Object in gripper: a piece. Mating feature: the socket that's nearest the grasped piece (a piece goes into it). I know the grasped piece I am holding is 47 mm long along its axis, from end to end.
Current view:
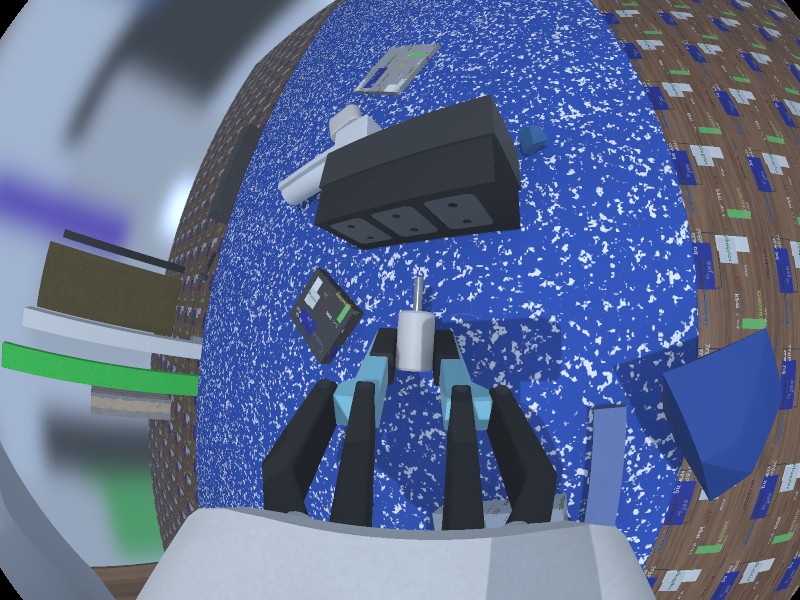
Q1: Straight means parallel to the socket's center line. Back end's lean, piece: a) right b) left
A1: a

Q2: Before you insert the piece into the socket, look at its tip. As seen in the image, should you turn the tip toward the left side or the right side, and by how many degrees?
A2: The right side, 2 degrees

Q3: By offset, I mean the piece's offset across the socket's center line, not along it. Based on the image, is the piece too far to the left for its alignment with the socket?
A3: No

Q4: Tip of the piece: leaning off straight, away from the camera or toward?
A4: Toward

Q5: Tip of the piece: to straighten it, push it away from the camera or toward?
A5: Away

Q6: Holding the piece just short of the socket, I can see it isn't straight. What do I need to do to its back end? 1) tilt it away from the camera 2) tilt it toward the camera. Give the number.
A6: 2
